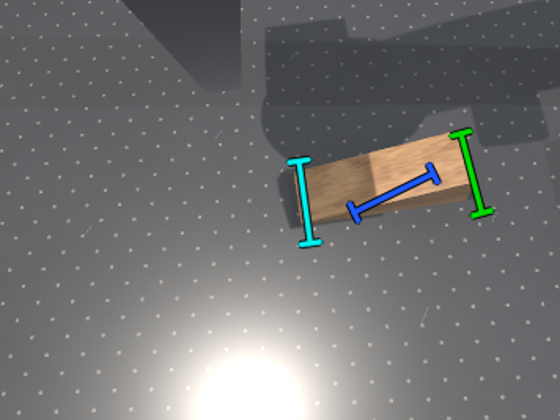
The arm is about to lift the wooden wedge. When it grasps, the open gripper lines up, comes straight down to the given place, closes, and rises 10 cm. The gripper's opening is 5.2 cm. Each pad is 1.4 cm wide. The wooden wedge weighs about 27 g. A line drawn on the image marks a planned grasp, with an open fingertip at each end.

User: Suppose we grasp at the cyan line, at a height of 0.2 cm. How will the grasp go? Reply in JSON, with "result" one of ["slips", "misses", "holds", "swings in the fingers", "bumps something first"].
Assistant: {"result": "holds"}
